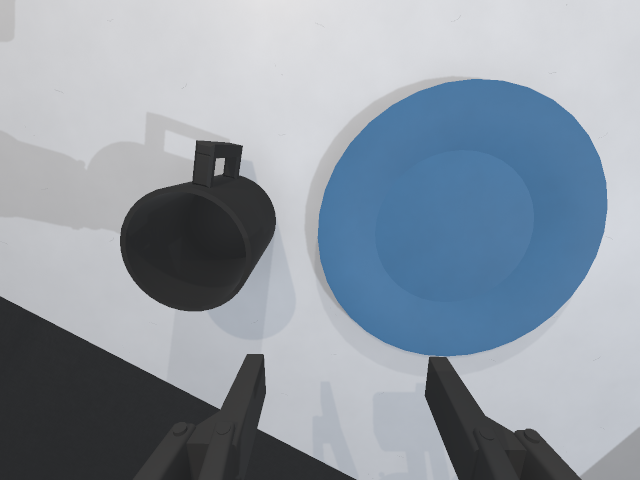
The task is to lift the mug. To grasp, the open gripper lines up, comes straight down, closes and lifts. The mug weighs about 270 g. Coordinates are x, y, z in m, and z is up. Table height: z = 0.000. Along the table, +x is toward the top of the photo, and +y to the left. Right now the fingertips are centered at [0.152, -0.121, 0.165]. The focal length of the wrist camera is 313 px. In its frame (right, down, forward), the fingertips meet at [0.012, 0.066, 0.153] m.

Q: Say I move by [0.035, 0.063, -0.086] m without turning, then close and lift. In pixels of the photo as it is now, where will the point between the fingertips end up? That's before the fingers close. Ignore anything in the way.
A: [252, 251]

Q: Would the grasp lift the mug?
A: Yes

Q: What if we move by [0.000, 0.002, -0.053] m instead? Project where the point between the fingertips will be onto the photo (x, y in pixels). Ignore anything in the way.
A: [337, 319]

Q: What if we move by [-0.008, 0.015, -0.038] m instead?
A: [317, 343]

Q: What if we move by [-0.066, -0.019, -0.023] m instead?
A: [372, 440]

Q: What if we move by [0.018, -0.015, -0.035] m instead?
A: [368, 308]
